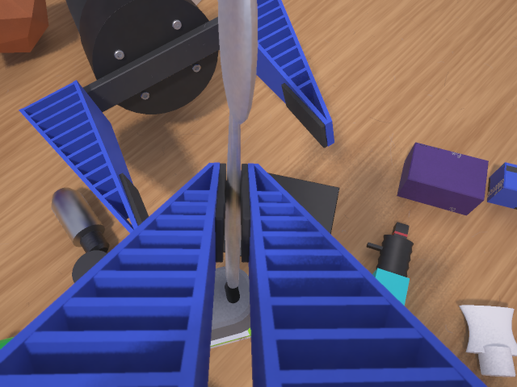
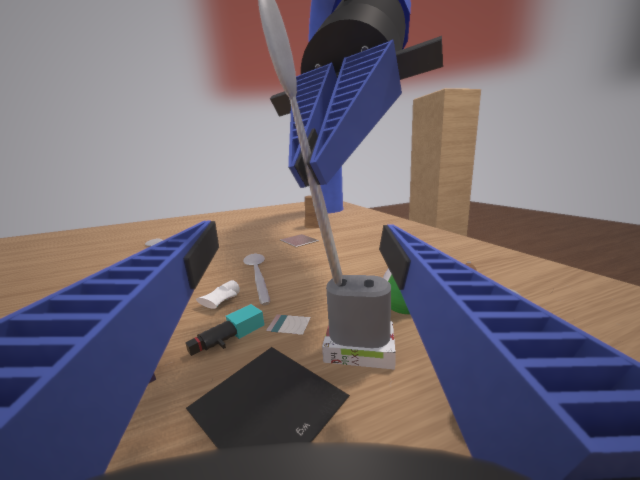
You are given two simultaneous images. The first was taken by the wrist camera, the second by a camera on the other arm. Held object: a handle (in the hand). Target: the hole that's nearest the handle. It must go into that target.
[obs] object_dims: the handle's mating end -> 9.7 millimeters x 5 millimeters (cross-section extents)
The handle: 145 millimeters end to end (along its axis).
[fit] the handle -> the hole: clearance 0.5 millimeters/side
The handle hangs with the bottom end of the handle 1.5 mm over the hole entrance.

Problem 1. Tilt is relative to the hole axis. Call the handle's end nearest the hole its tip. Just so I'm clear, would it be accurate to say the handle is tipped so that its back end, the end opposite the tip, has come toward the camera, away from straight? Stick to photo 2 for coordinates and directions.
Yes
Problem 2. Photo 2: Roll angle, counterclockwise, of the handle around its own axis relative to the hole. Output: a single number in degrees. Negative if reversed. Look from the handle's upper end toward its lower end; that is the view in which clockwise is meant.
-1
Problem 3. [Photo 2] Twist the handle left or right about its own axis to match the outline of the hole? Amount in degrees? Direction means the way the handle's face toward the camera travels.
1° right
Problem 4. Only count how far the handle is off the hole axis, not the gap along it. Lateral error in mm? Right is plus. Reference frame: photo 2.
-1.5 mm
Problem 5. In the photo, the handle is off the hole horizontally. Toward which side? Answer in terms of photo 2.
The left side
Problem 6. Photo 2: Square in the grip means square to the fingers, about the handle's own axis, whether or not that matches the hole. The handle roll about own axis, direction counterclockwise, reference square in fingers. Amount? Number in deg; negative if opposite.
12
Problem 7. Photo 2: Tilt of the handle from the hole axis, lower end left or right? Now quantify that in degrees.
10° right
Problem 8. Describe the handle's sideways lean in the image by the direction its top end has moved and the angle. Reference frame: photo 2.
Left, 10°
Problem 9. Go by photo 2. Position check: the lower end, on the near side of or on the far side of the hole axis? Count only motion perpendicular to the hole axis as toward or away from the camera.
near side
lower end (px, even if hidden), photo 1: [232, 282]
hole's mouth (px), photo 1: [232, 291]
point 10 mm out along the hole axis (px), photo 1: [229, 286]
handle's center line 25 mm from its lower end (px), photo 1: [232, 256]
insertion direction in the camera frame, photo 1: [0.04, 0.45, 0.89]
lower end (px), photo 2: [339, 283]
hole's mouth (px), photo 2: [341, 282]
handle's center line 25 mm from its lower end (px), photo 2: [330, 247]
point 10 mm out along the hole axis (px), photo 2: [341, 267]
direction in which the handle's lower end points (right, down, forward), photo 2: [0.24, 0.89, 0.39]
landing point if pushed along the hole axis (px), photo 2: [339, 285]
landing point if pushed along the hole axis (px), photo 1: [232, 282]
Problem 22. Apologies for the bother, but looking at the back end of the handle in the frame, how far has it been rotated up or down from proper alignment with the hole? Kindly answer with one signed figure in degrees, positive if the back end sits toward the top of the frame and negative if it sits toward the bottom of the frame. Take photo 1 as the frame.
+10°
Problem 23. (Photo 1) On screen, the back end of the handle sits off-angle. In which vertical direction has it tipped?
Up
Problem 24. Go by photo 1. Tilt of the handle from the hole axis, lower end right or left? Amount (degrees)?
6° left
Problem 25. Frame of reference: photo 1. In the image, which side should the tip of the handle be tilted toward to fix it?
Right
